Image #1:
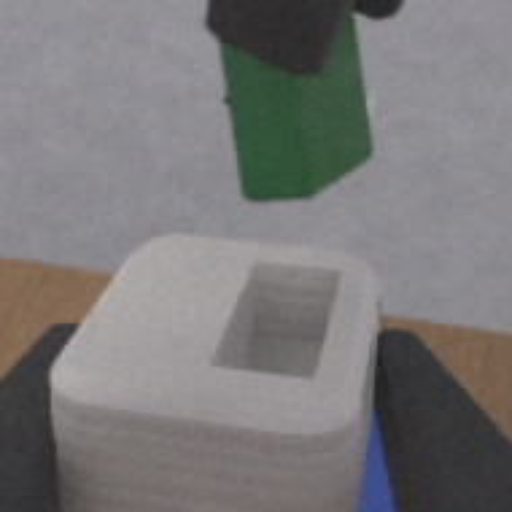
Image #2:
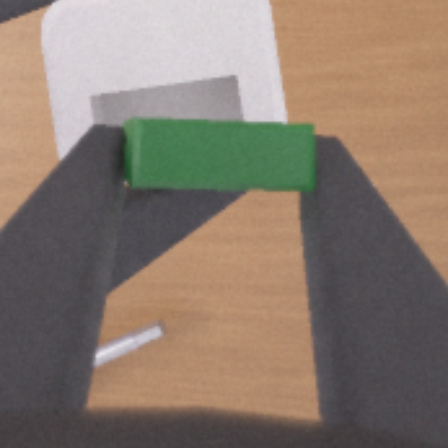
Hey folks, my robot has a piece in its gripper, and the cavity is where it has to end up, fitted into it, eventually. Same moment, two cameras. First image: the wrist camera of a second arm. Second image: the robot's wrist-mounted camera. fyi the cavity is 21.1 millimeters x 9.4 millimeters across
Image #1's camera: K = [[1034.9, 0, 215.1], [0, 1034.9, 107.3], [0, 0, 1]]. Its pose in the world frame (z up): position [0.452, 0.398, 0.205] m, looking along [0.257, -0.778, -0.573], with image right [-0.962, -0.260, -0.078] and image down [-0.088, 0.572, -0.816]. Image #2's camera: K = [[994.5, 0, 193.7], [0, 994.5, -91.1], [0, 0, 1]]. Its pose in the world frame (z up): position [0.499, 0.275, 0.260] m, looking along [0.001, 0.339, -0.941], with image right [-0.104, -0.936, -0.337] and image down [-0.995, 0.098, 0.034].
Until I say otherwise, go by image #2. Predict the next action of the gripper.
Tilt the piece's rear end 9° left and 13° down in the image, pivoting on its leading end. Twist it 11° counterclockwise, as seen from its rear end. Move the piece 4.1 mm left and 1.5 mm up in the image. Then slide it straight in.

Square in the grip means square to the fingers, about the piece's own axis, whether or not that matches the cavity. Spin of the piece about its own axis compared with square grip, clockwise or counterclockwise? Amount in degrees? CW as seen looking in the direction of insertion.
counterclockwise, 1°
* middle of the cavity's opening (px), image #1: (281, 313)
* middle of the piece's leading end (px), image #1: (313, 180)
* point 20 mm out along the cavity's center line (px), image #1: (287, 118)
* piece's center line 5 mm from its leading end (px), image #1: (306, 129)
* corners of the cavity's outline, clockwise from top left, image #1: (255, 260), (342, 270), (314, 379), (208, 365)
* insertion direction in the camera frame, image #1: [-0.01, 0.95, 0.31]
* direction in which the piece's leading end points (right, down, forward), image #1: [0.15, 0.98, 0.09]
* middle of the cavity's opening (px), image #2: (167, 118)
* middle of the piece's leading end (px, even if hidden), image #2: (193, 151)
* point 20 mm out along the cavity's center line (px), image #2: (157, 153)
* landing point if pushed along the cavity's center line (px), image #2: (196, 129)
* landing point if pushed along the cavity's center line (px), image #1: (308, 298)

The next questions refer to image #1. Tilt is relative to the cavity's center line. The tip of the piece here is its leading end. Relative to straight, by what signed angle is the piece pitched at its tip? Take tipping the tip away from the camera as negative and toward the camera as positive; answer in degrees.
+12°

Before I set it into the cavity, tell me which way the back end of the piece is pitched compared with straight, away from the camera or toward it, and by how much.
Away from the camera by 12°

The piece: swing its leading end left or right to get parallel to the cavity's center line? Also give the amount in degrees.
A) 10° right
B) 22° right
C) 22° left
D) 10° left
D

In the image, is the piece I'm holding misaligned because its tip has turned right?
Yes
